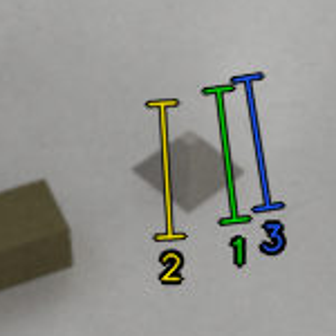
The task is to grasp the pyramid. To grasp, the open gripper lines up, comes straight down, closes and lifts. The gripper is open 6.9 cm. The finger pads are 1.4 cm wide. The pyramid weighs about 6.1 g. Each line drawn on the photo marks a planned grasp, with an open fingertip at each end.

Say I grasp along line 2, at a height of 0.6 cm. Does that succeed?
No
